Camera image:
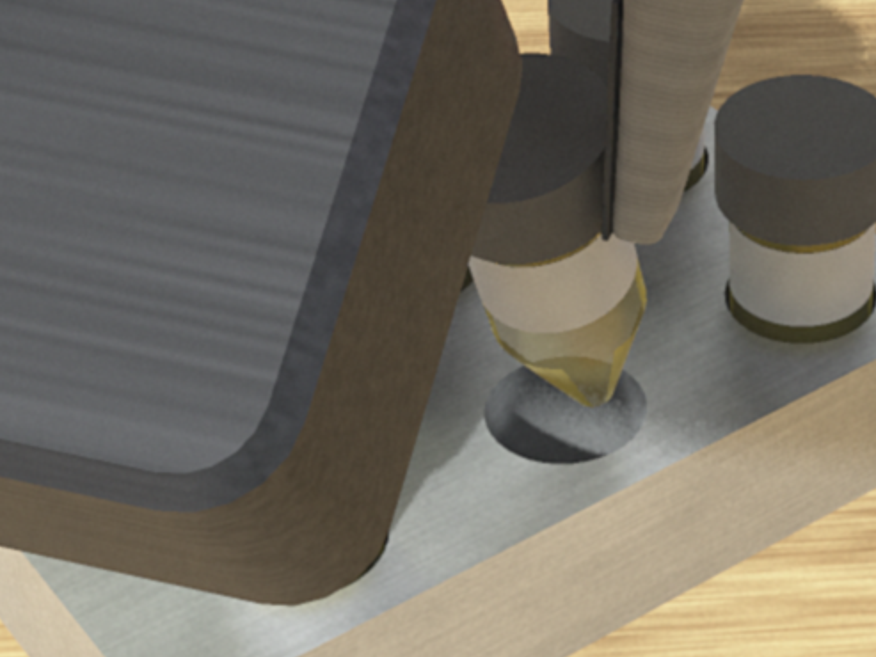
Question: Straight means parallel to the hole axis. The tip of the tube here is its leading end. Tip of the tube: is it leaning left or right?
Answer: Right.
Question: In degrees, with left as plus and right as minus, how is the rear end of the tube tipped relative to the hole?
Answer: +9°
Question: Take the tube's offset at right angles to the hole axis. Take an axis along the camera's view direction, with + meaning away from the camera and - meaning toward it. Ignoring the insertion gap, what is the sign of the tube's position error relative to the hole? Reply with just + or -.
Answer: -
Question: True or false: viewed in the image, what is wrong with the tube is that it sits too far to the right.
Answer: True
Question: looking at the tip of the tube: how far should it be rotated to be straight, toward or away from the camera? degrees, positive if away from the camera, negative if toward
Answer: -11°
